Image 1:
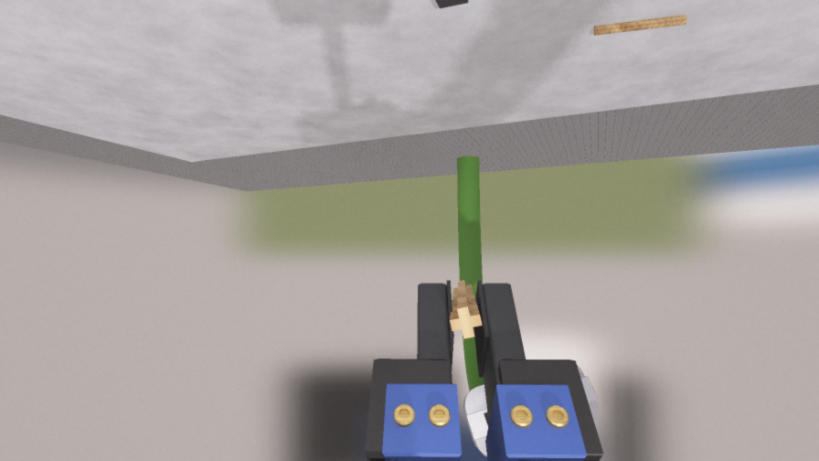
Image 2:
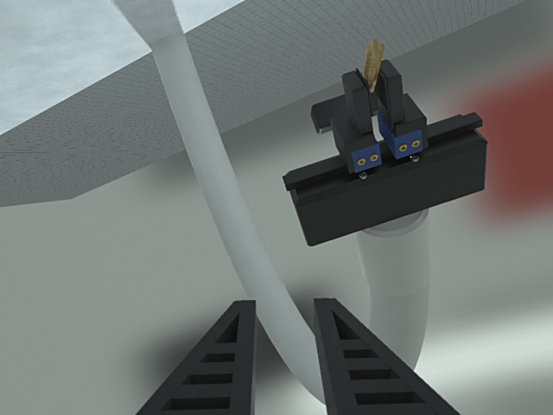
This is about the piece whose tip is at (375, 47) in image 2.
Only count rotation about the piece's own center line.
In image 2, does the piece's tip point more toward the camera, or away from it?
toward

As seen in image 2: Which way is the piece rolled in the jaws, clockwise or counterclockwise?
clockwise

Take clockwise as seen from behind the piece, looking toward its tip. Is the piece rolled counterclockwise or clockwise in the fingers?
counterclockwise
